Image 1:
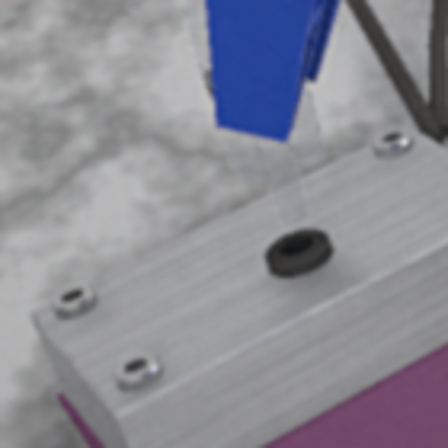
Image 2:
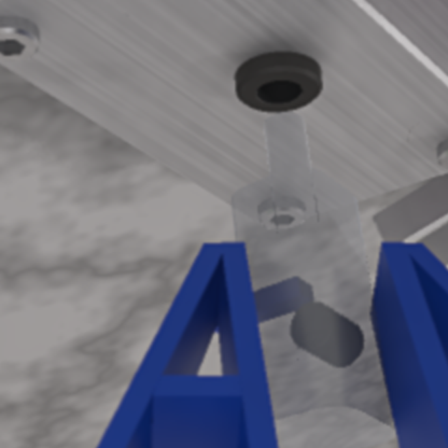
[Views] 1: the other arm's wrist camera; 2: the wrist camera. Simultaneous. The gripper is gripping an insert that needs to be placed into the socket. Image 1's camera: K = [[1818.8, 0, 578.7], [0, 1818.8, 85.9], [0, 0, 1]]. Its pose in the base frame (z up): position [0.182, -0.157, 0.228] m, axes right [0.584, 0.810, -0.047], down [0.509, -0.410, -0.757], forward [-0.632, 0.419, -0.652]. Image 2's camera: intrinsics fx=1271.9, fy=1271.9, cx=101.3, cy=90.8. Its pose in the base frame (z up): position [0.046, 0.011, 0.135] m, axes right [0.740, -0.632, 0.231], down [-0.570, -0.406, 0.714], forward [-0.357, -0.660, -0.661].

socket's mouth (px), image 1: (296, 245)
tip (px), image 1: (294, 217)
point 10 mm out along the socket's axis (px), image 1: (275, 184)
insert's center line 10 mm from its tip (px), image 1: (277, 155)
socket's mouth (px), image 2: (279, 92)
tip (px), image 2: (283, 122)
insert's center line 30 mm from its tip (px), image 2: (320, 392)
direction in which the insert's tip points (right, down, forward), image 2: [-0.03, -0.82, 0.58]
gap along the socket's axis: 4.4 mm
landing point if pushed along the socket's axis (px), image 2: (280, 87)
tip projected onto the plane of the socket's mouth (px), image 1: (303, 244)
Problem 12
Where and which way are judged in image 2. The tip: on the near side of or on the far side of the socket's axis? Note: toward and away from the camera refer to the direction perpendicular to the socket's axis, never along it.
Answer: near side
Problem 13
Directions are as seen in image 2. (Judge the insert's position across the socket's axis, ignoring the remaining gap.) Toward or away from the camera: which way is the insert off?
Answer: Toward the camera
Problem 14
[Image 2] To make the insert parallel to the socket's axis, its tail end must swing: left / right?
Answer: left
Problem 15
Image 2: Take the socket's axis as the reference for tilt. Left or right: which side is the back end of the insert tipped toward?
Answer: Right
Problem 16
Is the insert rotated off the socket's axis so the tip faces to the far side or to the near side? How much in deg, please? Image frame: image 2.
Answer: far side, 3°
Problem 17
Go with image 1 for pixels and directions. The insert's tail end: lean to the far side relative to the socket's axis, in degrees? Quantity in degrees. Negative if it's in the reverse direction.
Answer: -3
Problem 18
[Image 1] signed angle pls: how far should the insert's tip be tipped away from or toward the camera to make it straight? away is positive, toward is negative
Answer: -3°
